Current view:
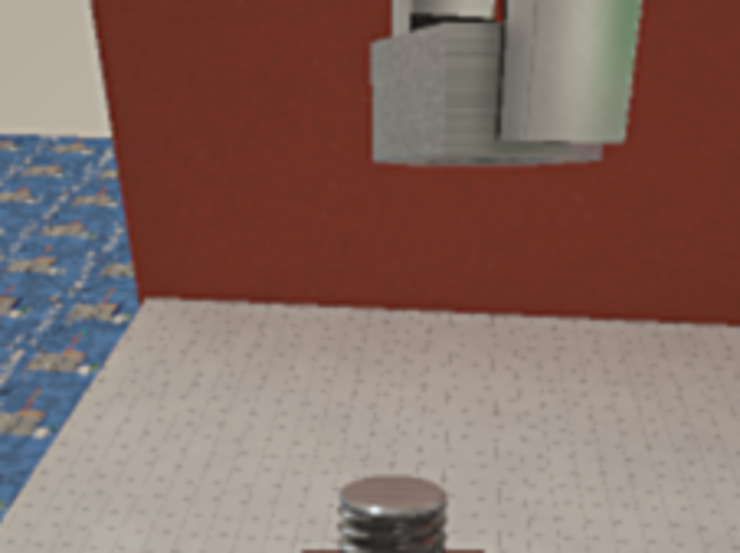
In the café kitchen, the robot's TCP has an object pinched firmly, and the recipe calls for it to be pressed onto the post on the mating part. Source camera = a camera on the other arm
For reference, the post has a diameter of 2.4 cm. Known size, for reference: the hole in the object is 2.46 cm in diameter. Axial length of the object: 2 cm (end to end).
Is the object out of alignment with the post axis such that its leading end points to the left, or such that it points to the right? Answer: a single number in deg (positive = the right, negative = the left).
0.9
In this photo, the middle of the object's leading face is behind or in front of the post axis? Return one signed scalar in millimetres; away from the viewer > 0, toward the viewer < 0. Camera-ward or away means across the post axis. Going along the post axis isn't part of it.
7.7
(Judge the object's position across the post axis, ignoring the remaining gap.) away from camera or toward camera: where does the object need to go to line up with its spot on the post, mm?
toward camera, 7.7 mm
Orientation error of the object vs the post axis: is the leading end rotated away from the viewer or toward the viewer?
toward
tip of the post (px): (392, 491)
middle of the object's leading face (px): (488, 160)
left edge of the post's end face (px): (341, 490)
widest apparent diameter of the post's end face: 103 px
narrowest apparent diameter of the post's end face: 33 px
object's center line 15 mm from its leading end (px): (490, 75)
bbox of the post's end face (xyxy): [341, 475, 444, 508]
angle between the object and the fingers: 4.1°
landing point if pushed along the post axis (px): (475, 481)
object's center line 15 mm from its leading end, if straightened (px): (491, 74)
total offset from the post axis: 19.3 mm
